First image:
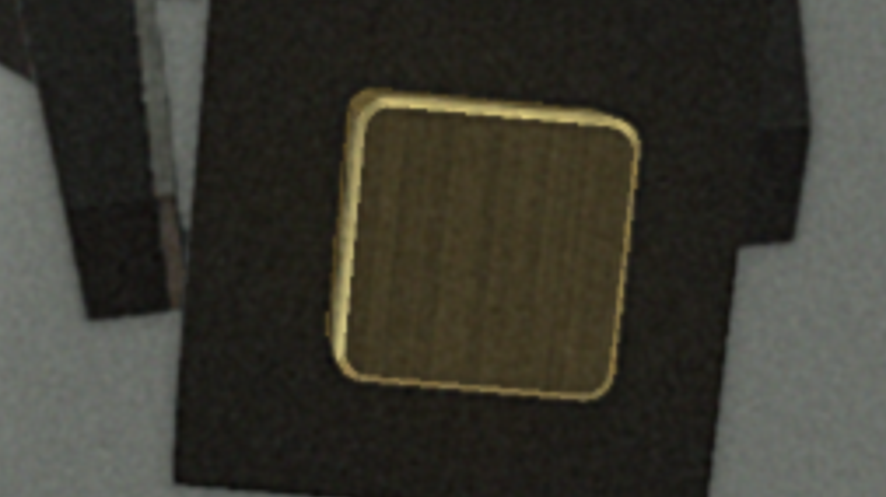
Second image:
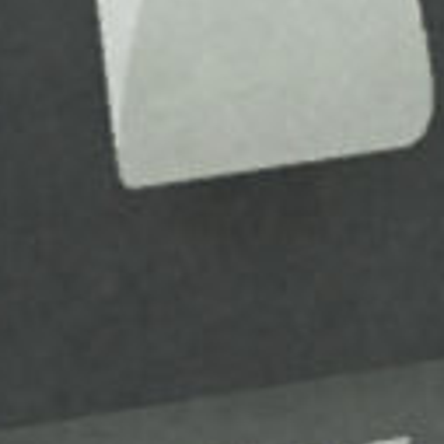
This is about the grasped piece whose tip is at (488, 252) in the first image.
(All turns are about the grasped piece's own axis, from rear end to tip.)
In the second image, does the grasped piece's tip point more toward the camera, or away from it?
Away
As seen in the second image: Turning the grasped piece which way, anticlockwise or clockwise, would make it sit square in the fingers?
Clockwise
